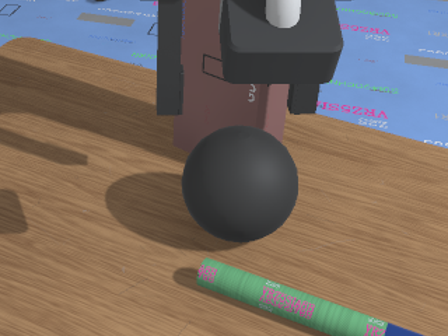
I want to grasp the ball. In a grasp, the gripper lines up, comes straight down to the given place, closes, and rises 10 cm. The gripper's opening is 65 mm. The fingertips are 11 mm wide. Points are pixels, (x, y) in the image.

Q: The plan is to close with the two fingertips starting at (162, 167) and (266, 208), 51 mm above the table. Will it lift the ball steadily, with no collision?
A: No.
